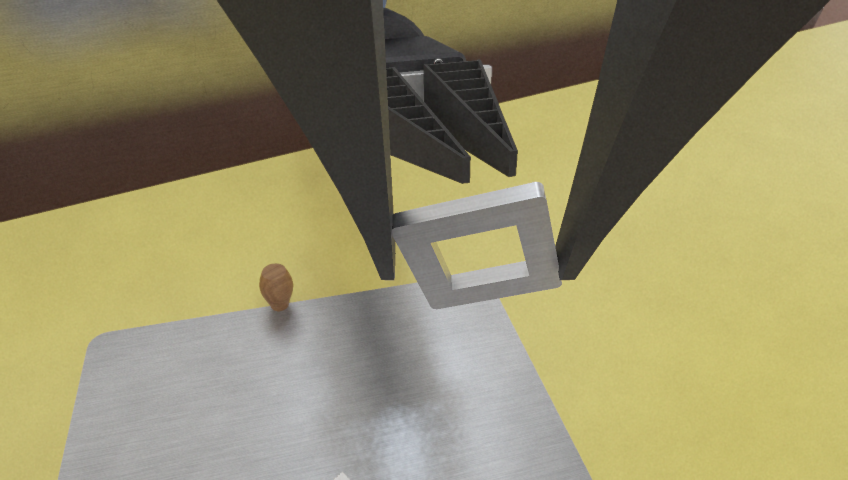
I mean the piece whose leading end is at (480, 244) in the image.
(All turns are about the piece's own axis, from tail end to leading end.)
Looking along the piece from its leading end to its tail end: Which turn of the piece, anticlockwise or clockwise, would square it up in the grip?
anticlockwise
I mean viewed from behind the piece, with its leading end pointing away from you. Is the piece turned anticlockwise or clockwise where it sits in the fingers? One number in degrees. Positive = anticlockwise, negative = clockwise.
17
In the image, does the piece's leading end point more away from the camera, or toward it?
away
